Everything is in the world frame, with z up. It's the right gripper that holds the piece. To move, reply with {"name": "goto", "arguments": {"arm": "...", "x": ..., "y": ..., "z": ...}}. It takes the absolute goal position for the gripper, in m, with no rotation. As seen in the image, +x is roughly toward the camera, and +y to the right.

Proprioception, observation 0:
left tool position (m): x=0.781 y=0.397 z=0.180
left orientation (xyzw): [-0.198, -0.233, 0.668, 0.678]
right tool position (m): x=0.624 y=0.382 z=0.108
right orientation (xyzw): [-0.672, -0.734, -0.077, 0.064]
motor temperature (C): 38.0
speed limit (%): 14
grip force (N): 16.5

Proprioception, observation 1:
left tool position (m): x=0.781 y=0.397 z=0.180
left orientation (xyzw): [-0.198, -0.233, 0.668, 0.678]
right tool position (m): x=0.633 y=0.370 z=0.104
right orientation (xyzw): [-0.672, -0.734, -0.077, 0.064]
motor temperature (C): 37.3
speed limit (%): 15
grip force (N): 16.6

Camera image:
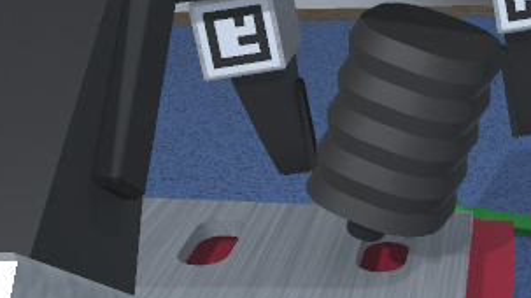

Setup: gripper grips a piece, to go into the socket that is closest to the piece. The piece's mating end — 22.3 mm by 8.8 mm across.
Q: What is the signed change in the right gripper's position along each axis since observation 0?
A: x=0.009 y=-0.012 z=-0.004
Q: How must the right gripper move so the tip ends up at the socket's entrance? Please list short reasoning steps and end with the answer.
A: Now at x=0.633 y=0.370 z=0.104
Move by x=0.000 y=0.002 z=-0.006
x: 0.633 + 0.000 = 0.633
y: 0.370 + 0.002 = 0.372
z: 0.104 - 0.006 = 0.098
Final answer: {"name": "goto", "arguments": {"arm": "right", "x": 0.633, "y": 0.372, "z": 0.098}}
